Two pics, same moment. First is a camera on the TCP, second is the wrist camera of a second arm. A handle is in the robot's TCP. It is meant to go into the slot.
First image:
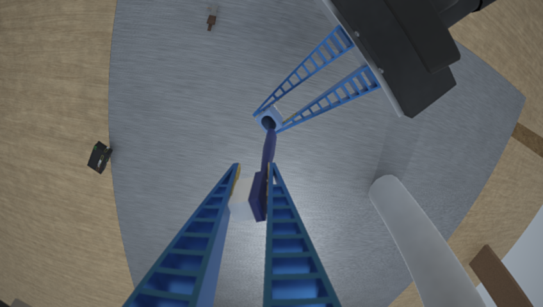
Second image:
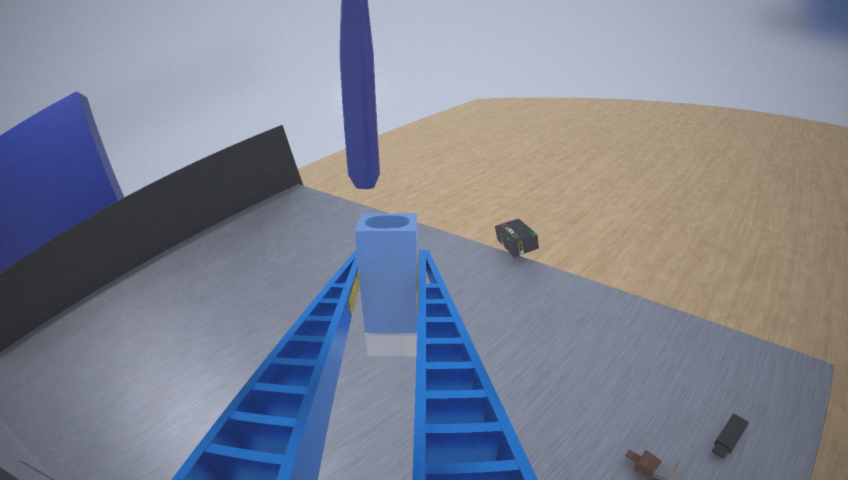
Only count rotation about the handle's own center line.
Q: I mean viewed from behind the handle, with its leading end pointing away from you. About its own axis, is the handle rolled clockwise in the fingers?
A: no
